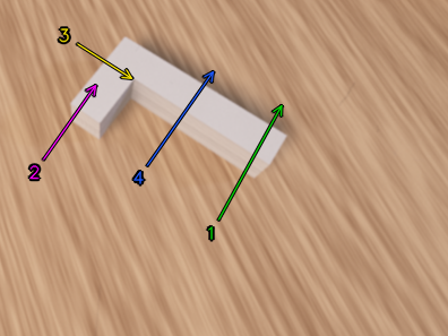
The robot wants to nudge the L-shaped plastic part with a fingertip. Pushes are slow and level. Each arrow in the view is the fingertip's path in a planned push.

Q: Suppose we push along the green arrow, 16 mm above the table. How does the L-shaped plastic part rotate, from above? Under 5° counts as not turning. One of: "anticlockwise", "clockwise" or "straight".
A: anticlockwise
